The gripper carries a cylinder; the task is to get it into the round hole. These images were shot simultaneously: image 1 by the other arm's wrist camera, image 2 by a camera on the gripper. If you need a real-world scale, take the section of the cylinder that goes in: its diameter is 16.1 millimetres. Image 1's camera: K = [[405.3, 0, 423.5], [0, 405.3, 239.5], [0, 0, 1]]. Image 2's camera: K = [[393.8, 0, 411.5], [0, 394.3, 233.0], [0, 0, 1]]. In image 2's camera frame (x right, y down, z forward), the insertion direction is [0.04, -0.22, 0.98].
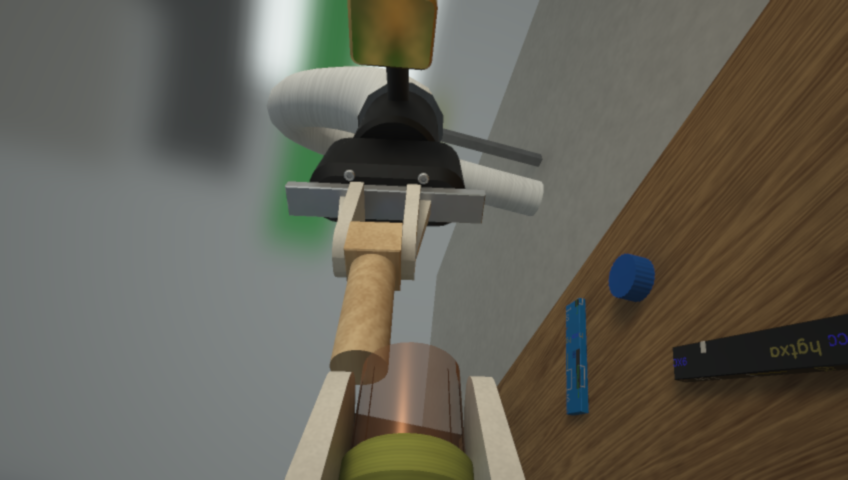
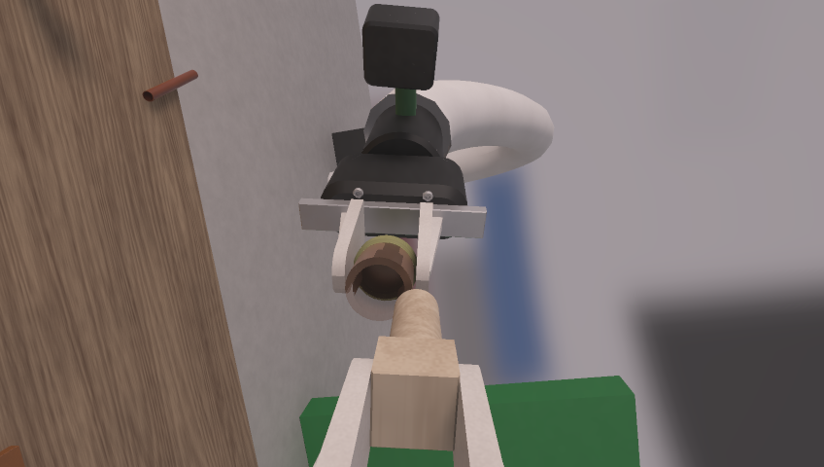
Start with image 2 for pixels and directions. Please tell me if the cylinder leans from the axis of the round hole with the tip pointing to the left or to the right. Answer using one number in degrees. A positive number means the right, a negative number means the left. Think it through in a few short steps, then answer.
Tip at (416, 310)
50 mm back along its center line: (414, 394)
If it were straight, that would be at (411, 395)
The difference has a component of 2.8 px to the right
At about 4.2 px/mm, that's 2.8 / 4.2 = 0.7 mm
Its back end leans asin(0.7 / 50) = 1° that way, so its tip points to the left
So: -1
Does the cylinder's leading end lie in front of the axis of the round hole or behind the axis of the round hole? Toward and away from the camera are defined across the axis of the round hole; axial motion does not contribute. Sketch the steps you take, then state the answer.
Image 2: tip at (416, 310), round hole at (378, 289)
Image 1: tip at (359, 368), round hole at (411, 373)
Let g be the gap along the axis, d the offset away from image 2's camera, and s the offset to the right in image 2
s ≈ 15.0 mm
In image 2 it looks 2.8 mm out along the axis: 0.37 g + 0.92 d - 0.13 s = 2.8
In image 1 it looks 0.9 mm out along the axis: 0.82 g - 0.56 d - 0.08 s = 0.9
Solving: g = 4.8 mm, d = 3.2 mm
So: Behind
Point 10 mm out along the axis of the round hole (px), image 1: (412, 342)
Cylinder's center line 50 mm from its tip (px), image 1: (375, 252)
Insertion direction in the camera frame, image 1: [-0.01, 0.61, -0.80]
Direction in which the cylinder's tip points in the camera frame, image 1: [0.00, 0.61, -0.79]
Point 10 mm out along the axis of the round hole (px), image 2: (375, 299)
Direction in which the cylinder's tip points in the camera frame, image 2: [0.02, -0.21, 0.98]
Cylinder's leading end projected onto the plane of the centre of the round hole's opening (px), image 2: (416, 305)
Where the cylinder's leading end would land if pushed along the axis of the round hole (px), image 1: (356, 383)
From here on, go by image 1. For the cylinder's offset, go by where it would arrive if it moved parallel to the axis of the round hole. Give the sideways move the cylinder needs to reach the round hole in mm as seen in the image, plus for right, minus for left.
+13.9 mm
